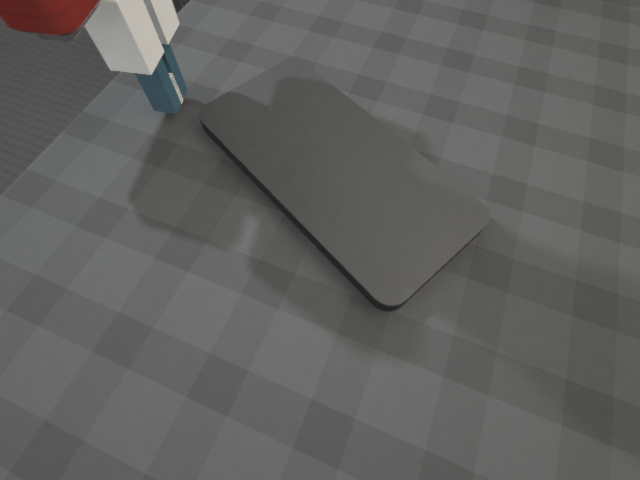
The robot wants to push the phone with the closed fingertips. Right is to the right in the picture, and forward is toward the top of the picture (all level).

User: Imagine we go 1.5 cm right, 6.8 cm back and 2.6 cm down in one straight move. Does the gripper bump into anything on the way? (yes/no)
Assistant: yes
